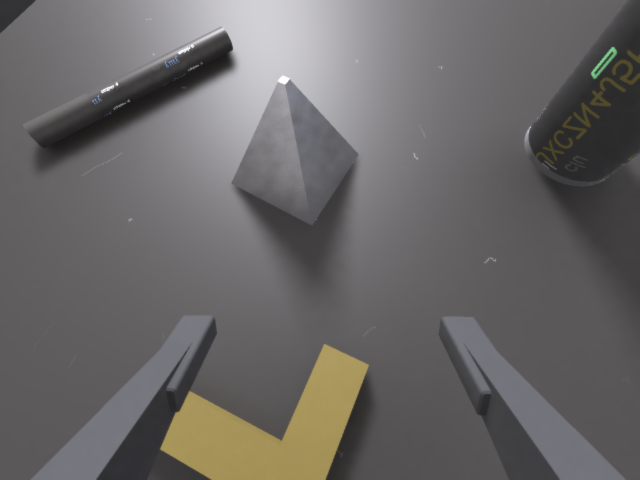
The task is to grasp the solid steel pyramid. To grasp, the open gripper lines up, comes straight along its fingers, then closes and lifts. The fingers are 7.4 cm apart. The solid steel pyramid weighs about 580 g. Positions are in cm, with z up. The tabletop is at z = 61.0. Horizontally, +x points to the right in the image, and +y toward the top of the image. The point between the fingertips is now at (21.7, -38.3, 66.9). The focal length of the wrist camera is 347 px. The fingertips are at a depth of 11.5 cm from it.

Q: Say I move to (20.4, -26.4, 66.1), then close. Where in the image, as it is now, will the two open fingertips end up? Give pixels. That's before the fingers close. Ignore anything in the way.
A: (224, 84) and (374, 82)

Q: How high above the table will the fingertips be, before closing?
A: 5.1 cm

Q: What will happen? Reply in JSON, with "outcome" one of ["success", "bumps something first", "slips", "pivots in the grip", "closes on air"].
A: {"outcome": "slips"}
